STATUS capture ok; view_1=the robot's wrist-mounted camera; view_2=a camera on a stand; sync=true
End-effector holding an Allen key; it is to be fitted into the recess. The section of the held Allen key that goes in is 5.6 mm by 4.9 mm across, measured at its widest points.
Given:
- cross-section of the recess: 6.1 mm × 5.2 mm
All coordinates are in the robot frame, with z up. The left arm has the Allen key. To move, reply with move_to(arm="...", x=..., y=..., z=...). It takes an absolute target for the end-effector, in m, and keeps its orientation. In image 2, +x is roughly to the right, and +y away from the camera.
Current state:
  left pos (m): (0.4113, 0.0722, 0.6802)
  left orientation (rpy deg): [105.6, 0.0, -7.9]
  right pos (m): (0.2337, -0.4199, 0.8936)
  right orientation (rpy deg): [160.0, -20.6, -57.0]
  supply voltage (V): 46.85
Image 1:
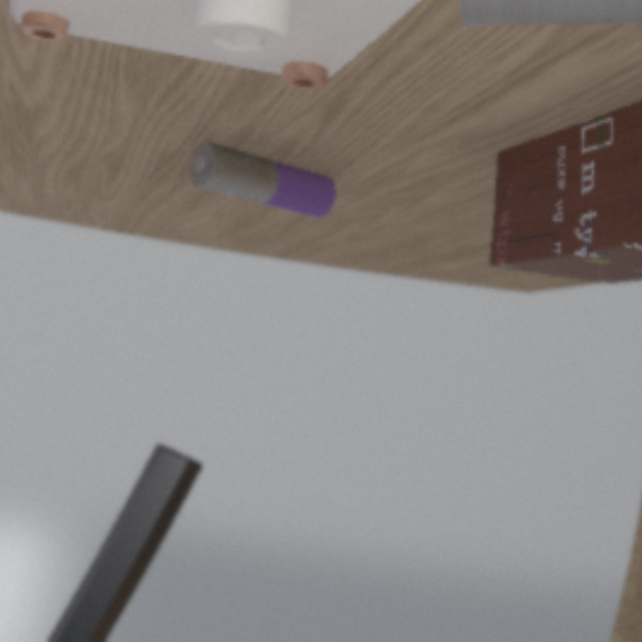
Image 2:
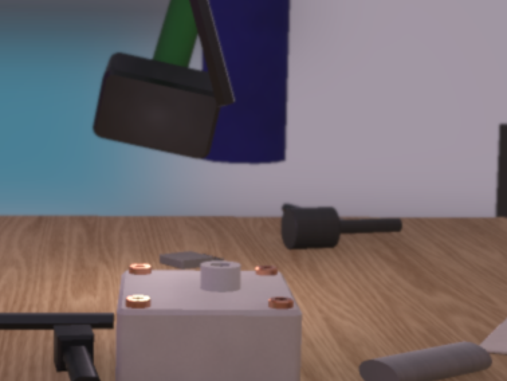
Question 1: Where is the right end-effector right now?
(0.2337, -0.4199, 0.8936)
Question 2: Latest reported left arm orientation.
[105.6, 0.0, -7.9]
